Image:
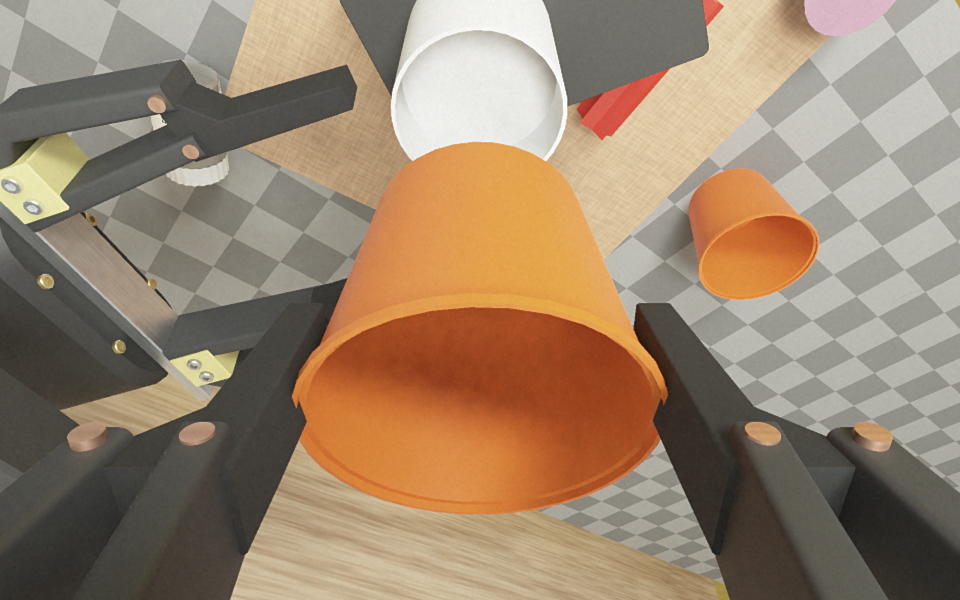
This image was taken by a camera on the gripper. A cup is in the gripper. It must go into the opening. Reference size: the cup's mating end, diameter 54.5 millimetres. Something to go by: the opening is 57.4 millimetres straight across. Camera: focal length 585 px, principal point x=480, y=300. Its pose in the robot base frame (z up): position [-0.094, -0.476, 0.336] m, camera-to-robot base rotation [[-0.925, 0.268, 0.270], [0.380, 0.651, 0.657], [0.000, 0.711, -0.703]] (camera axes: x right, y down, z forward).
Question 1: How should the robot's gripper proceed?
It's lined up and straight, so guide it straight in.
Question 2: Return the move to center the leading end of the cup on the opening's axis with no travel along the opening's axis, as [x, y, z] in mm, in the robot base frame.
[0.0, -0.1, 0.0]
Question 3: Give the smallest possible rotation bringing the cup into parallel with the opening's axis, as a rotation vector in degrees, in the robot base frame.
[0, 0, 0]
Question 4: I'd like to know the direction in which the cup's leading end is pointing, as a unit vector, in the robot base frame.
[0.01, 0.00, -1.00]
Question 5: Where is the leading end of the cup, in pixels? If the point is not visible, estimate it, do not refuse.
x=479, y=233
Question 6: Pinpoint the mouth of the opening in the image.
x=479, y=116
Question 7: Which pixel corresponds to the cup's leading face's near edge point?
x=479, y=141
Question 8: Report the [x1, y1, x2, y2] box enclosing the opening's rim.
[395, 30, 562, 186]
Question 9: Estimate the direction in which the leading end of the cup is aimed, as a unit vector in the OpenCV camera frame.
[0.00, -0.71, 0.71]
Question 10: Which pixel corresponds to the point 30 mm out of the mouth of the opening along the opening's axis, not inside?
x=479, y=164
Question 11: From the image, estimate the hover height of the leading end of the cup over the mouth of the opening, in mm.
63.4 mm
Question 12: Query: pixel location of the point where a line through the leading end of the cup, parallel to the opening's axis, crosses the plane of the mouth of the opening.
x=479, y=116
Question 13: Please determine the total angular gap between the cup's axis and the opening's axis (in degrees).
0°
